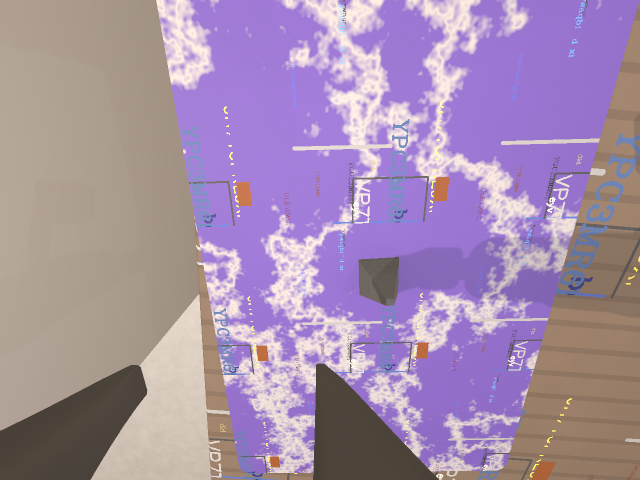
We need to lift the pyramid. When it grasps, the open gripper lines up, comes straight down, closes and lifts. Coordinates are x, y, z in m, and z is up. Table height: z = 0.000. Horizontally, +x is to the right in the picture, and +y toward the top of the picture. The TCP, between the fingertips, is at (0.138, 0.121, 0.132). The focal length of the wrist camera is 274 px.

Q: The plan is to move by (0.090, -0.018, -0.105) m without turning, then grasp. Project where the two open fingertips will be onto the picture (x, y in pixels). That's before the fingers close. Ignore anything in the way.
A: (347, 288) and (435, 287)

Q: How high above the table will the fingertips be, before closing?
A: 0.027 m

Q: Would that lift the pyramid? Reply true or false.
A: true
